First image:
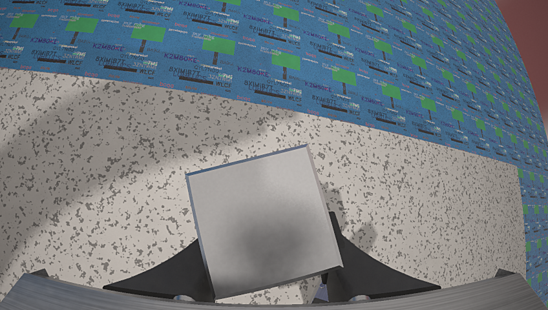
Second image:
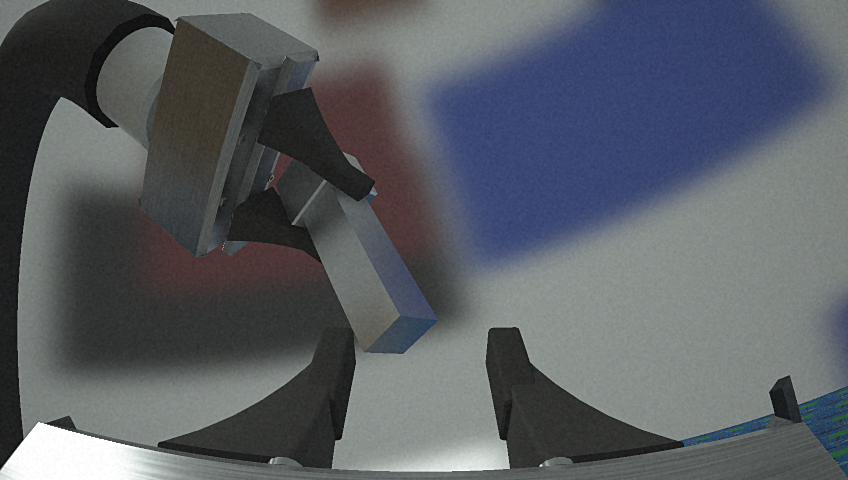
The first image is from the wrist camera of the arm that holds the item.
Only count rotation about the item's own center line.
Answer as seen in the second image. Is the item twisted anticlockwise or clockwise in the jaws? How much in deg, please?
14° clockwise

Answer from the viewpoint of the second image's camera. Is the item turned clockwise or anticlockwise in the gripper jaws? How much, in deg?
14° clockwise

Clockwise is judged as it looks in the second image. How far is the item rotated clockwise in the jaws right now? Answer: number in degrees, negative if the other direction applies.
14
